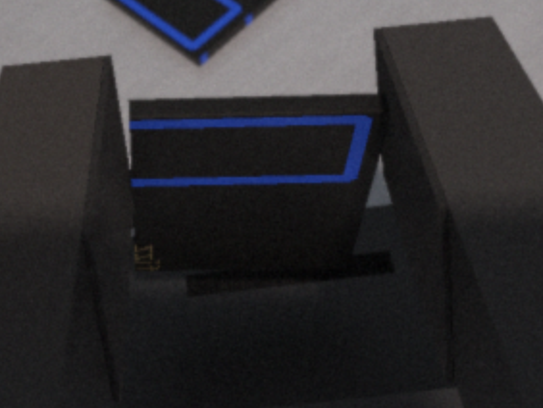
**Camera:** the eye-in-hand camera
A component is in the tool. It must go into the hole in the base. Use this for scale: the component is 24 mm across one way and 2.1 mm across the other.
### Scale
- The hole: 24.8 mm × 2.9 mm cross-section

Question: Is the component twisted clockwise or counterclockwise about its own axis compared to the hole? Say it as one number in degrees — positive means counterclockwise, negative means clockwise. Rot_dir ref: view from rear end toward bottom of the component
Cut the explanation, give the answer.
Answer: -3

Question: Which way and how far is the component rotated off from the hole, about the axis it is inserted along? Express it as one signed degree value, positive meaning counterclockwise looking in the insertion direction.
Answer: -3°

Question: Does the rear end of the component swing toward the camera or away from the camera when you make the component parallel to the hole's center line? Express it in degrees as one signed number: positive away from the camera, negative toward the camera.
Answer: 3

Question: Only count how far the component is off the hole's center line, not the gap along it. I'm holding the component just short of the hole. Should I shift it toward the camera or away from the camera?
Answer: I should shift it away from the camera.

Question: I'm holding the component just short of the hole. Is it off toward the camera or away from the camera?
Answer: It's off toward the camera.

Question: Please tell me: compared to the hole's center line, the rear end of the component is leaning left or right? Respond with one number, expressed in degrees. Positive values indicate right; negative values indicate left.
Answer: 7

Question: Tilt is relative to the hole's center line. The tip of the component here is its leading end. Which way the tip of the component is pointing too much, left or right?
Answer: It points too much to the left.

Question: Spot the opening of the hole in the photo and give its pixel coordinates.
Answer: (288, 273)

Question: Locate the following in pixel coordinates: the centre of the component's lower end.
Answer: (240, 261)

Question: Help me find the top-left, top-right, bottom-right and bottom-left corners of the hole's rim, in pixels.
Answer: (185, 275), (389, 250), (395, 272), (187, 297)

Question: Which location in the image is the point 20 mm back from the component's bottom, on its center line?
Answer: (251, 171)

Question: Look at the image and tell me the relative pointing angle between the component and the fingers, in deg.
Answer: 65

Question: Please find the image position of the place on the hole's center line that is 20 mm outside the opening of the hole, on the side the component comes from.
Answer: (281, 184)

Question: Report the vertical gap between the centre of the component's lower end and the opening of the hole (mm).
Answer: 9

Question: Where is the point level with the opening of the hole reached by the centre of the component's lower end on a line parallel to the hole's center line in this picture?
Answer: (245, 298)
